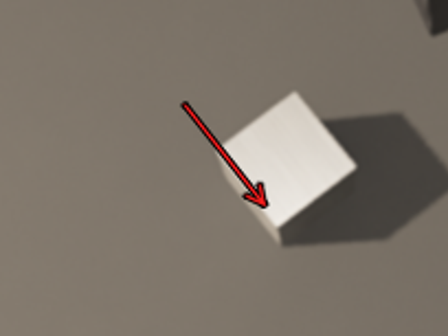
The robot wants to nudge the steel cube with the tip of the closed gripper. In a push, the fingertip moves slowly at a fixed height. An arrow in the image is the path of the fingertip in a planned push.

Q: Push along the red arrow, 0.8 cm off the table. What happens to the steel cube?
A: It slides, and turns counterclockwise by about 45° (seen from above).
